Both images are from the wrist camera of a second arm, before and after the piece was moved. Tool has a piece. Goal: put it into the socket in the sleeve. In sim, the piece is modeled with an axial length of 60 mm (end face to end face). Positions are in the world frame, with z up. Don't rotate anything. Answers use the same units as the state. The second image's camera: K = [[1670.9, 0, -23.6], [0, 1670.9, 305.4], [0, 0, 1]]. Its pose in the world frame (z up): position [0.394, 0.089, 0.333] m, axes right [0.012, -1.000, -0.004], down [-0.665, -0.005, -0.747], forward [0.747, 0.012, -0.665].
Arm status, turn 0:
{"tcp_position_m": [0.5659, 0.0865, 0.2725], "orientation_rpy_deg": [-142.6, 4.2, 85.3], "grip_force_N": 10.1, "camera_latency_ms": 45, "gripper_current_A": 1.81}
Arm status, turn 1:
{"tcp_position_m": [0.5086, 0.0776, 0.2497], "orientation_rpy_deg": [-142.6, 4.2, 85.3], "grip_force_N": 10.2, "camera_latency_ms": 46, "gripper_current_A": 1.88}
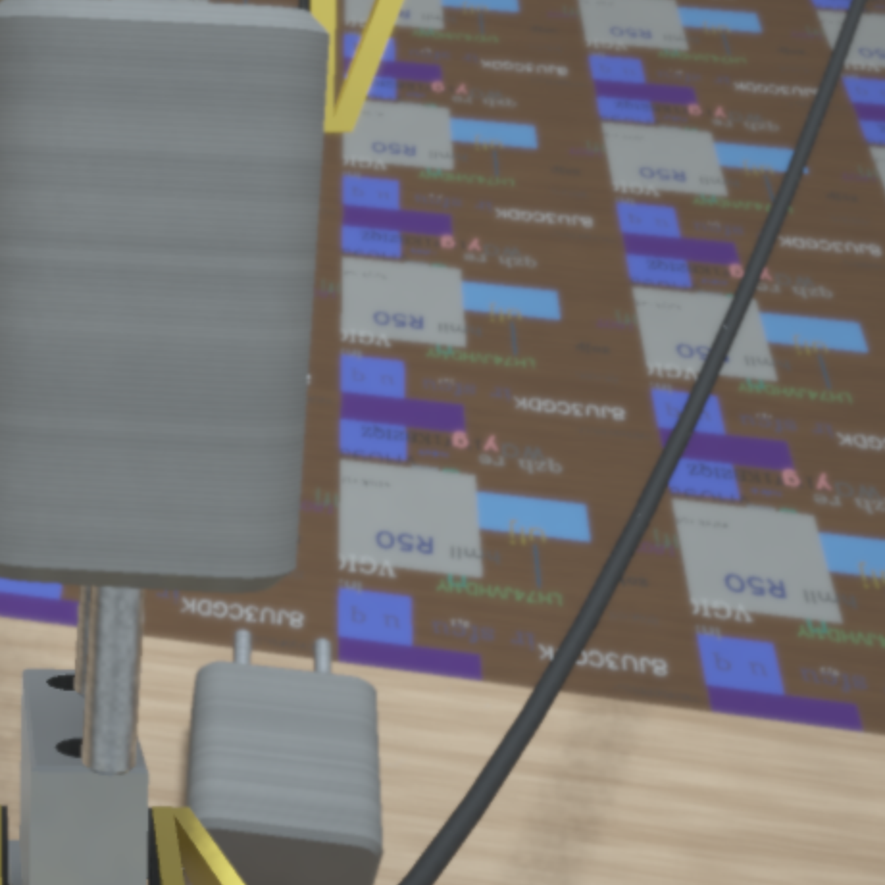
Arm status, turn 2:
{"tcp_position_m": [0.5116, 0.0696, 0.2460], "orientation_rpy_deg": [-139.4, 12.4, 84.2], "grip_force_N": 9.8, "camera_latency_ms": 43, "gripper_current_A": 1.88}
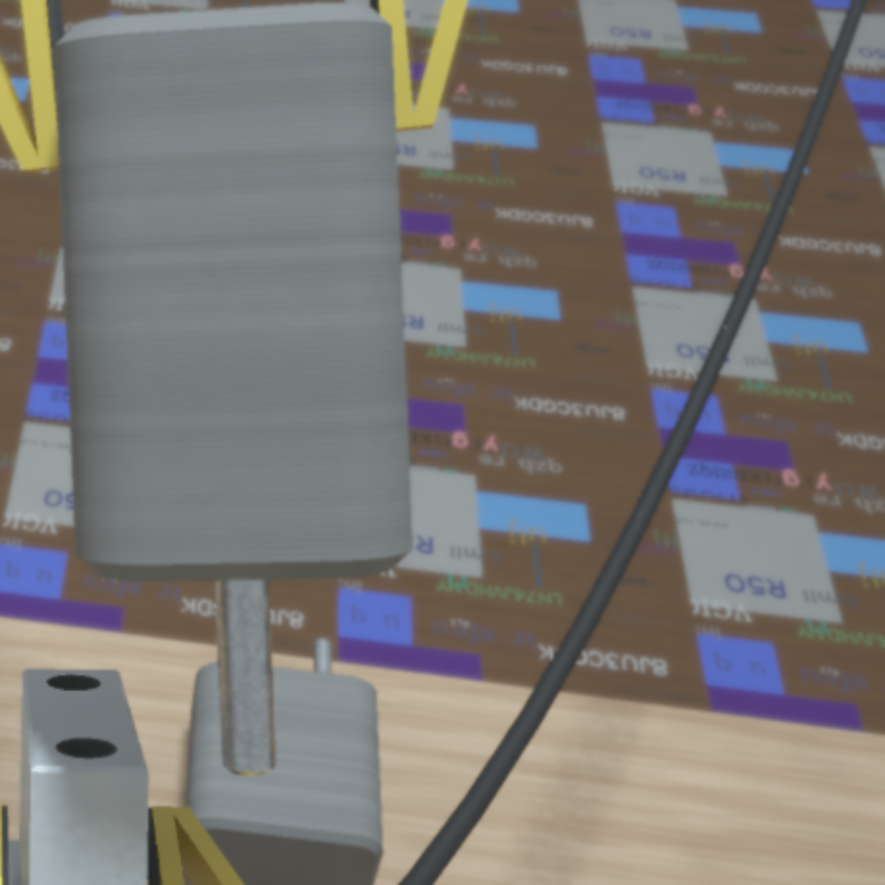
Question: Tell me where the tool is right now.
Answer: [0.5116, 0.0696, 0.2460]
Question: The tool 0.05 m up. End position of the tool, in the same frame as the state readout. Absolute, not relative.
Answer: [0.5116, 0.0696, 0.2960]
